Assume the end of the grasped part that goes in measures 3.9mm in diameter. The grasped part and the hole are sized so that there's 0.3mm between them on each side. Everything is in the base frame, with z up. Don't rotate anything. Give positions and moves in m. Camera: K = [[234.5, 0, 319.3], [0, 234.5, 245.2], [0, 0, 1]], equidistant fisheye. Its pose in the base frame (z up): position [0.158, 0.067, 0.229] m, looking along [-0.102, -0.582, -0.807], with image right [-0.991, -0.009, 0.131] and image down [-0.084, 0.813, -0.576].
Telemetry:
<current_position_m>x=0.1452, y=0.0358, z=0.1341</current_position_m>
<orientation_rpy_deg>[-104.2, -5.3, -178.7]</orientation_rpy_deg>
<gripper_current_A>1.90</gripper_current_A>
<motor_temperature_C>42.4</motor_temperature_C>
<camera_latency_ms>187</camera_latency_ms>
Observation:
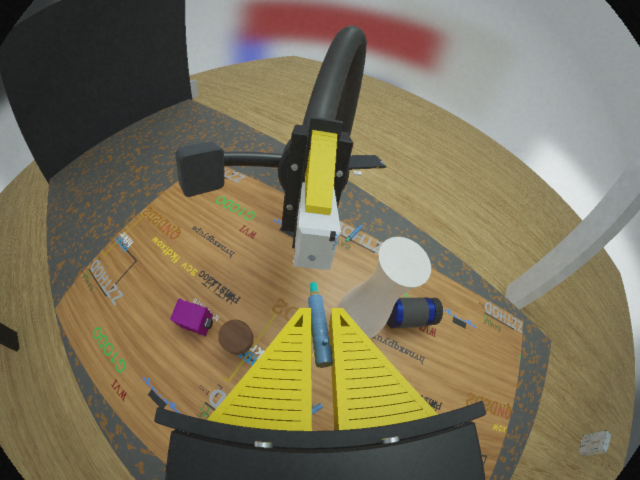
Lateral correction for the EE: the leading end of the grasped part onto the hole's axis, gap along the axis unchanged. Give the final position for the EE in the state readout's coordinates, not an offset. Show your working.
Now at x=0.1452, y=0.0358, z=0.1341
Move by x=0.0011, y=-0.0004, z=0.0015
x: 0.1452 + 0.0011 = 0.1463
y: 0.0358 - 0.0004 = 0.0354
z: 0.1341 + 0.0015 = 0.1356
Final answer: x=0.1463, y=0.0354, z=0.1356
